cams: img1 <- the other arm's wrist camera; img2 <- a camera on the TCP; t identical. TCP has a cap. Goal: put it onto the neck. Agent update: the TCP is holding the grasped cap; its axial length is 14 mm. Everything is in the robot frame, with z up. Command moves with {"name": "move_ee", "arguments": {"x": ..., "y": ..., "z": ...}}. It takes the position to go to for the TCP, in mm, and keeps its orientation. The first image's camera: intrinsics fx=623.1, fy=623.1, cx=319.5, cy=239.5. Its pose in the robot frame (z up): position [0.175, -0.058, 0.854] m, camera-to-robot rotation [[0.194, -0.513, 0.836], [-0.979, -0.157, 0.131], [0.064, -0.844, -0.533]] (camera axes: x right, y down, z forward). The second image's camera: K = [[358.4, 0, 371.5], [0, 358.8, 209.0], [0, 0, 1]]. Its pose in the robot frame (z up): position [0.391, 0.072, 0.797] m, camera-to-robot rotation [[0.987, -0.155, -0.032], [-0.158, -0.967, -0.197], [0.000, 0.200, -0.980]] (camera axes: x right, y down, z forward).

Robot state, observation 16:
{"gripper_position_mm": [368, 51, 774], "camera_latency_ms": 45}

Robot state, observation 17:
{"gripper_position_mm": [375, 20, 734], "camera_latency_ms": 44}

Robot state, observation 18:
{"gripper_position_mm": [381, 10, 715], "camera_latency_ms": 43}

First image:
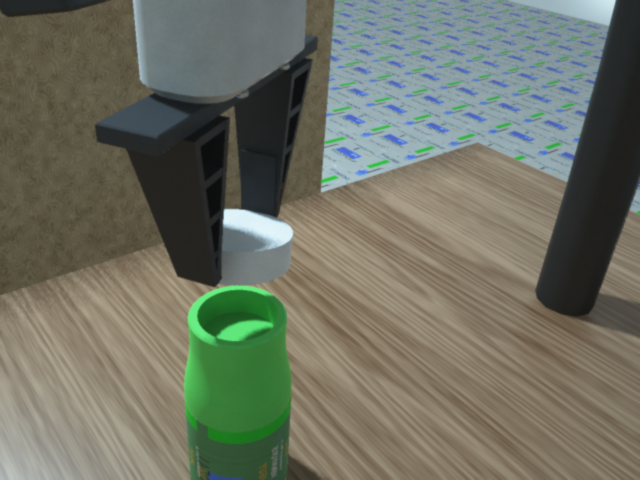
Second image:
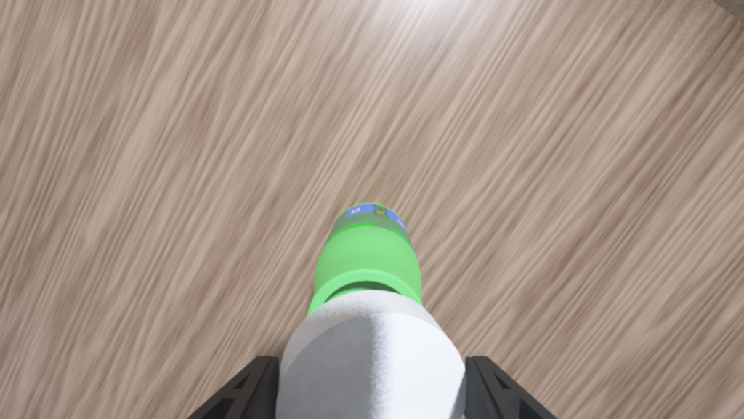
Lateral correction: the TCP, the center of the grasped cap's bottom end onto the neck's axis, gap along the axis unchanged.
{"name": "move_ee", "arguments": {"x": 380, "y": 8, "z": 715}}
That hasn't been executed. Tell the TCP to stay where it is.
{"name": "move_ee", "arguments": {"x": 381, "y": 10, "z": 715}}
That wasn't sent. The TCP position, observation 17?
[375, 20, 734]
